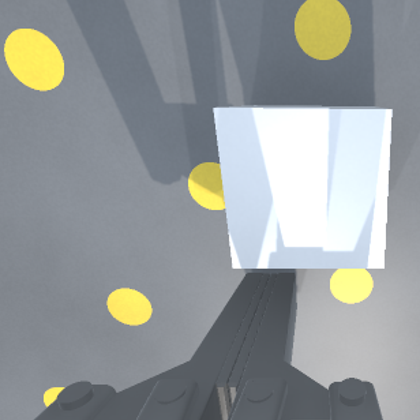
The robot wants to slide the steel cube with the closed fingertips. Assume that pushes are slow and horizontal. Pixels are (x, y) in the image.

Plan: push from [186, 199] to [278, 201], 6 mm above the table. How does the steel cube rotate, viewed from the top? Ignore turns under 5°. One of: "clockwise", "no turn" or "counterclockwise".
counterclockwise

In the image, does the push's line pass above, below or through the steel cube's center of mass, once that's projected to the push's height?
Below it

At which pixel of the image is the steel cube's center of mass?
[312, 178]
